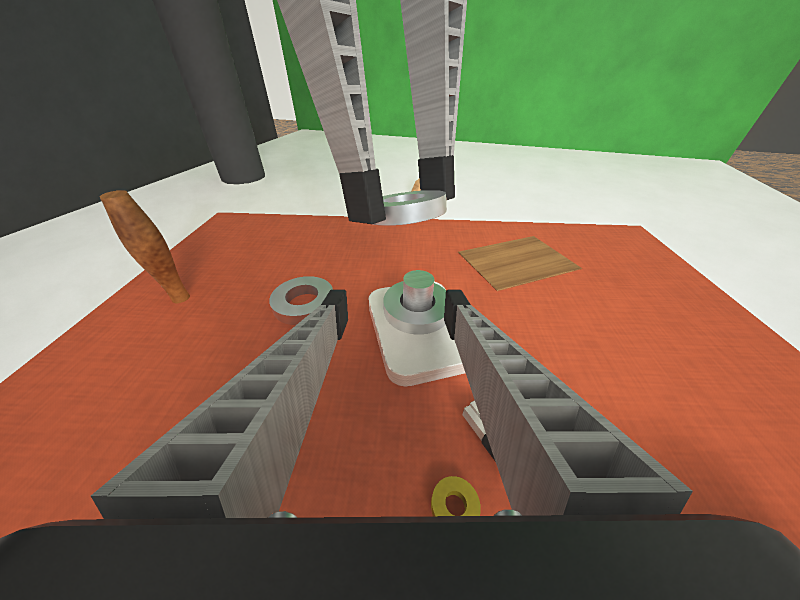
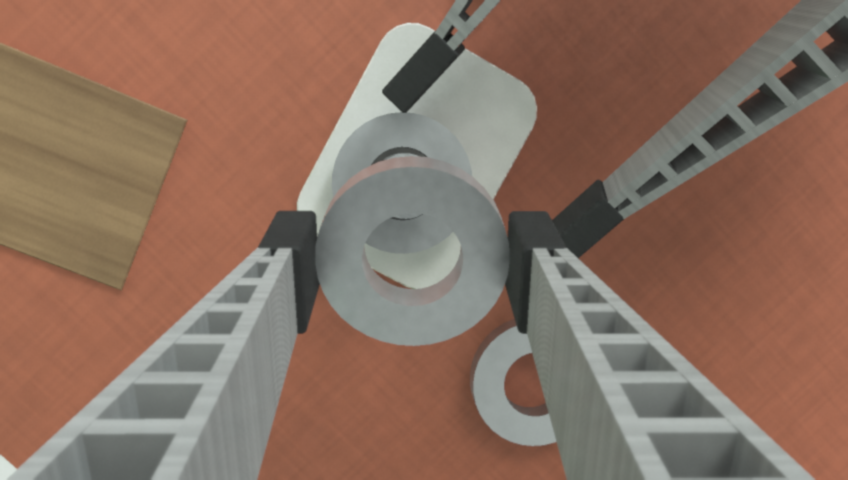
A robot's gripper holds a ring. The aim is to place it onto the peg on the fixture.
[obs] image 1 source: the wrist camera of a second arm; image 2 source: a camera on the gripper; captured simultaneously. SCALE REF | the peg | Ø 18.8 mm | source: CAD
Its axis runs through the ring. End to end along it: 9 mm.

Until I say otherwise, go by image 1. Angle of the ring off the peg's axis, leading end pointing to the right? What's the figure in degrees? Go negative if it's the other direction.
+8
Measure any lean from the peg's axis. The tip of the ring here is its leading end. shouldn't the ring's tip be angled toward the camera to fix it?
no
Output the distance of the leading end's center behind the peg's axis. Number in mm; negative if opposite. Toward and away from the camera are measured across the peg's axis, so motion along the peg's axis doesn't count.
+9
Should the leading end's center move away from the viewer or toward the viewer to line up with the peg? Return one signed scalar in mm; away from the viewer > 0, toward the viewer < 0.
-9
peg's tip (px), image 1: (418, 279)
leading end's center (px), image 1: (406, 215)
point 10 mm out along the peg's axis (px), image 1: (419, 265)
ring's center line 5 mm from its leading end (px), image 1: (405, 205)
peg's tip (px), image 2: (405, 186)
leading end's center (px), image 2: (412, 245)
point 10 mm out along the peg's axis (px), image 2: (407, 187)
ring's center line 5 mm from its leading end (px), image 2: (412, 253)
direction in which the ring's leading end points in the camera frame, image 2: [-0.01, -0.37, 0.93]
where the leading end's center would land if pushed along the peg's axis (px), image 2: (404, 229)
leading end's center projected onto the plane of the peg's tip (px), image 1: (404, 270)
